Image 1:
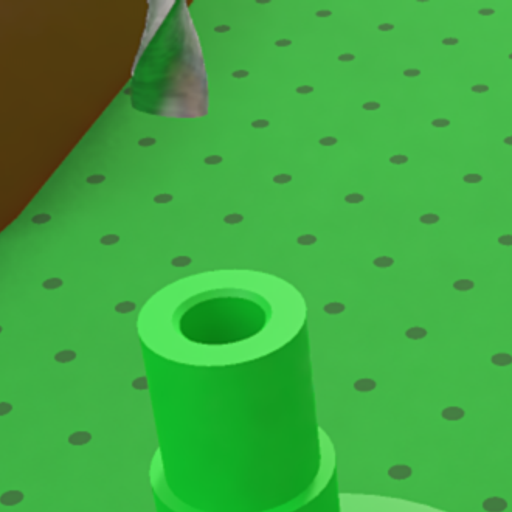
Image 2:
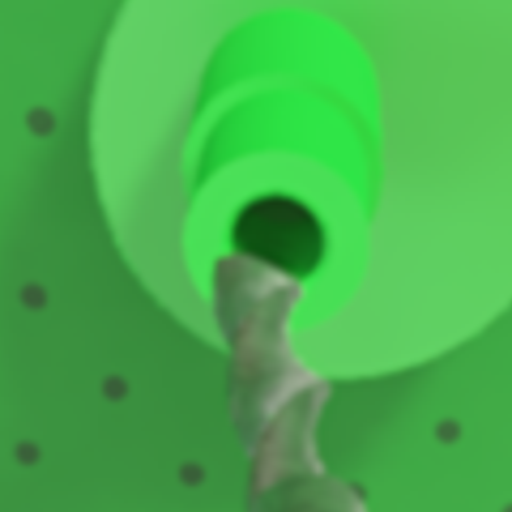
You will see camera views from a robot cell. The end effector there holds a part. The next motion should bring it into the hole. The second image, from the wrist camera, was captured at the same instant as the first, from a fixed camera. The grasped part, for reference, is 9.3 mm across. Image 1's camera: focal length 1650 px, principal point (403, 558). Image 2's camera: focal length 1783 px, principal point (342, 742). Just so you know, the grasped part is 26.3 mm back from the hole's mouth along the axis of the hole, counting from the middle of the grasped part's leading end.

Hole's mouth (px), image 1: (221, 315)
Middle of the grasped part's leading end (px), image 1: (169, 109)
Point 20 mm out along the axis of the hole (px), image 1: (202, 176)
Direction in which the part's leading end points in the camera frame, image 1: [-0.06, 0.77, 0.64]
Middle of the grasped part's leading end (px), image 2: (254, 280)
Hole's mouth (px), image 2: (277, 245)
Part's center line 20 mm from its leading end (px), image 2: (271, 359)
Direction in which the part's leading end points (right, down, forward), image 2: [-0.12, -0.58, 0.81]
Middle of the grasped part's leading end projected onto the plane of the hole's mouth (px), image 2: (263, 194)
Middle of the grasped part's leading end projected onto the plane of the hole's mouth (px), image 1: (197, 295)
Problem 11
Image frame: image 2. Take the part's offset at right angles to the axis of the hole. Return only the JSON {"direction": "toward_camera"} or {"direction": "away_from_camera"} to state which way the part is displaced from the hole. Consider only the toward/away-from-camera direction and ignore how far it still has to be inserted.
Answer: {"direction": "toward_camera"}
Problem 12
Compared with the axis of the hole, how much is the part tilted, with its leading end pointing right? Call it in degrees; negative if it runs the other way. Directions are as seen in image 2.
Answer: -7
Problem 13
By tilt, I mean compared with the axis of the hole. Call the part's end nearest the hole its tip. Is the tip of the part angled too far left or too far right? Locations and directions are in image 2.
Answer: Too far left
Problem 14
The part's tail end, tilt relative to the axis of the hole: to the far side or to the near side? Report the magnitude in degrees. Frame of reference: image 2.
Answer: 1° to the near side
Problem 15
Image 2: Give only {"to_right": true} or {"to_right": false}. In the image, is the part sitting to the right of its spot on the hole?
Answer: {"to_right": false}
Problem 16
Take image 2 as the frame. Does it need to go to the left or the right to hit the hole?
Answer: right
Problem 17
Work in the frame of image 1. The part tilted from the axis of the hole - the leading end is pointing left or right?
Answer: Left
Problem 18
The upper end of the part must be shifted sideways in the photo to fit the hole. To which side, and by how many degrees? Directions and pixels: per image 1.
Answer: Left, 7°
